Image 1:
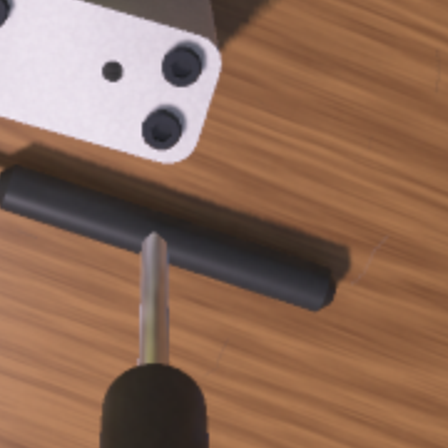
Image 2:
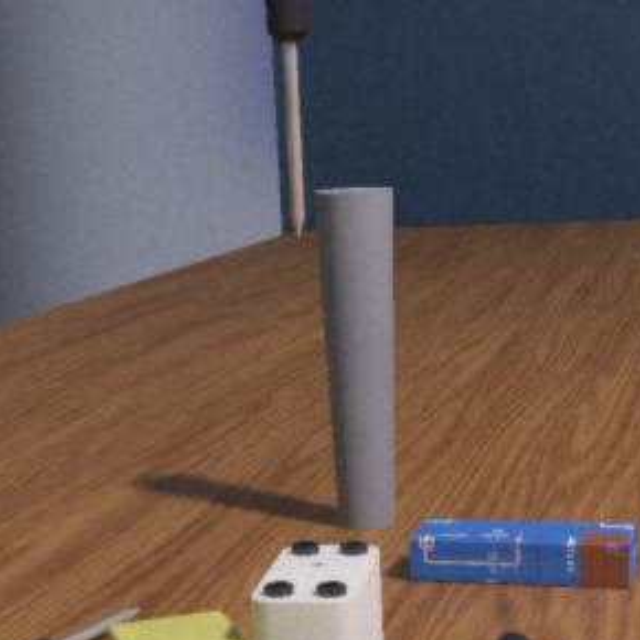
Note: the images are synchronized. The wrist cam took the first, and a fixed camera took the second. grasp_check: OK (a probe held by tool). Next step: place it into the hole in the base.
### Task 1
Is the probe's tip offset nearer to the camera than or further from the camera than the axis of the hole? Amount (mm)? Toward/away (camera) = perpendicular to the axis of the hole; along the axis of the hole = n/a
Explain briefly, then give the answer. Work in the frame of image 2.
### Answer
Image 2: tip at x=298, y=237, hole at x=316, y=564
Image 1: tip at x=154, y=233, hole at x=112, y=71
Let g be the gap along the axis, d the offset away from image 2's camera, and s the offset to the right in image 2
s ≈ -0.3 mm
In image 2 it looks 61.8 mm out along the axis: 0.96 g + 0.27 d = 61.8
In image 1 it looks 5.9 mm across the axis (right is positive): 1.0 d = 5.9
Solving: g = 62.7 mm, d = 5.9 mm
=> further, 5.9 mm
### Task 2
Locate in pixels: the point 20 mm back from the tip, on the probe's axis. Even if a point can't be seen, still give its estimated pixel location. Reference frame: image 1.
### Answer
x=154, y=316
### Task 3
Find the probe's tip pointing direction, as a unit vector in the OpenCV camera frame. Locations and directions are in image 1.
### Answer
[0.00, -0.22, 0.98]
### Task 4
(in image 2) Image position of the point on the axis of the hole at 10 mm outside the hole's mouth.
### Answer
x=313, y=514
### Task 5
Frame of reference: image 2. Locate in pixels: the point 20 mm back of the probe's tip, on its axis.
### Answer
x=293, y=128
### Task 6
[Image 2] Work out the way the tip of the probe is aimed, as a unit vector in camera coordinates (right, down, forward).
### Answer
[0.05, 0.97, 0.24]
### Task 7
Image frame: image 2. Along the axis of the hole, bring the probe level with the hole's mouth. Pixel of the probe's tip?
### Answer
x=314, y=556
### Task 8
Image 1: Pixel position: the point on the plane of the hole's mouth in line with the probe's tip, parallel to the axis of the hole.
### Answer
x=154, y=74
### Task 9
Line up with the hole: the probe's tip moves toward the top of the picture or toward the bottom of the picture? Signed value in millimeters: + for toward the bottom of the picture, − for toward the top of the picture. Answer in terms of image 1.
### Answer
-0.4
